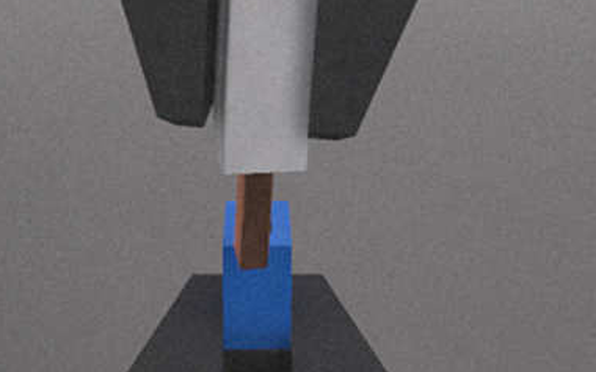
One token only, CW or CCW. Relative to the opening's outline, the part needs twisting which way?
CW

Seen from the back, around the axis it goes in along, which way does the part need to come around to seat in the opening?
Clockwise

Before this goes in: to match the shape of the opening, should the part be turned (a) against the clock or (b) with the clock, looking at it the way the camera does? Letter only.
b

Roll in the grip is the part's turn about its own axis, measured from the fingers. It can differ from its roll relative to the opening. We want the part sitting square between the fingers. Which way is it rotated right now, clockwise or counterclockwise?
Right now it's rotated counterclockwise, by 16°.

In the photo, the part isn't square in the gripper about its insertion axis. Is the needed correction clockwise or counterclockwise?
Clockwise

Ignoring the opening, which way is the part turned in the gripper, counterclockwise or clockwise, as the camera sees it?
It's turned counterclockwise in the gripper.

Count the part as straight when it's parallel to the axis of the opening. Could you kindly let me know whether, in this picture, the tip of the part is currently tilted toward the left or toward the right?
The tip is tilted toward the left.

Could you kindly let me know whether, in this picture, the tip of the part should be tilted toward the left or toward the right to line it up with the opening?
The tip should be tilted toward the right.

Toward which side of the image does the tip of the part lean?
Left

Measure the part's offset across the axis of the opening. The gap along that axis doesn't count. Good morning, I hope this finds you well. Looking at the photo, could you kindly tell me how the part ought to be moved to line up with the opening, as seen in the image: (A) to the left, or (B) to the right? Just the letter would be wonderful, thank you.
B

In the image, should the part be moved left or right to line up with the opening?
Right

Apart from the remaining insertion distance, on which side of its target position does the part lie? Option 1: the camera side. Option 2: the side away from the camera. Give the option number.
1
